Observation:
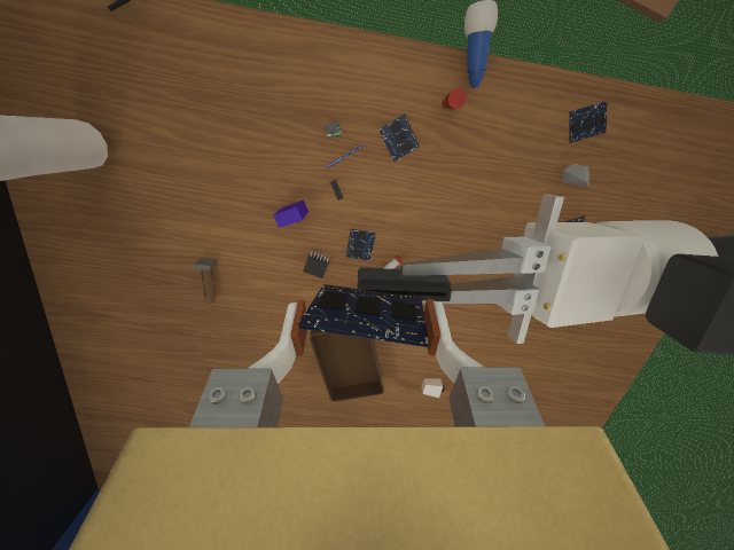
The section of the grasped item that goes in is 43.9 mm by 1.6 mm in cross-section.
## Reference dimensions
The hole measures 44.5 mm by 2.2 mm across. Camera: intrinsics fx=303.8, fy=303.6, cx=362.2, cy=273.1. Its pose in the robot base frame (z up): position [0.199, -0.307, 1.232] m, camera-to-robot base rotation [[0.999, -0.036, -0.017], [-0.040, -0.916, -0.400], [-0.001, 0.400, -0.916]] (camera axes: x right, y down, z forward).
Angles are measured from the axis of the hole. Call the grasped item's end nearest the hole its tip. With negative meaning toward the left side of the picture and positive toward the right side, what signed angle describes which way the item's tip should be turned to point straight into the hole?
-6°

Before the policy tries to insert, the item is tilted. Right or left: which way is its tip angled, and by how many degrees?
Right, 6 degrees

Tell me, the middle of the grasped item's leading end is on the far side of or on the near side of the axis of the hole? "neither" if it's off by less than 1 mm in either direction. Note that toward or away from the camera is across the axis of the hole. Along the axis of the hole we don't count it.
Near side

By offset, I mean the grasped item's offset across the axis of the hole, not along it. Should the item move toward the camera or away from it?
away

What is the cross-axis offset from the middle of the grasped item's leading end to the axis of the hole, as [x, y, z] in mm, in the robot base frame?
[18.9, -14.8, 0.5]

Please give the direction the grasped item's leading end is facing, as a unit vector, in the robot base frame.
[0.11, -0.08, -0.99]

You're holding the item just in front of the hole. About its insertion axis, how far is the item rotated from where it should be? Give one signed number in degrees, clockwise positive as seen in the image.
+3°

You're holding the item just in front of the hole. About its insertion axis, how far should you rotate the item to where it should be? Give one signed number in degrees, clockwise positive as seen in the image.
-3°

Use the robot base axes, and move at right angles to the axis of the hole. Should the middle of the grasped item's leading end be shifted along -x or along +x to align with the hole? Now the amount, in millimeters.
+x, 18.9 mm

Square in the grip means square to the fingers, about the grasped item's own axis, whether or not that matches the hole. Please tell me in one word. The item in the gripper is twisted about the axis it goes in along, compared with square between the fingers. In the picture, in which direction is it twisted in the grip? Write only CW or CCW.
CW

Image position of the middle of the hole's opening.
(405, 293)

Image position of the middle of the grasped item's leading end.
(371, 292)

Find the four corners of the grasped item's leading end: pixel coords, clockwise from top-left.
(324, 284), (420, 297), (420, 300), (324, 287)

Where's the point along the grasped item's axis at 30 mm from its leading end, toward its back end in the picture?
(364, 325)

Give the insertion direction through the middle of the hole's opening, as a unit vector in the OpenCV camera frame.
[0.00, -0.37, 0.93]

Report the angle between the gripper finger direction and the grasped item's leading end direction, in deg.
24°

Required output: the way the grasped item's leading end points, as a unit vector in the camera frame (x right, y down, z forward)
[0.11, -0.33, 0.94]

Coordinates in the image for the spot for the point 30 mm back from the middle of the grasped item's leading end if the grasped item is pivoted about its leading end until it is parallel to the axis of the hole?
(373, 328)

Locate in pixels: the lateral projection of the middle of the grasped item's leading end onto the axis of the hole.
(413, 319)

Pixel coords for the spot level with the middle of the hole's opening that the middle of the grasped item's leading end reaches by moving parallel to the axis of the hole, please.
(370, 269)
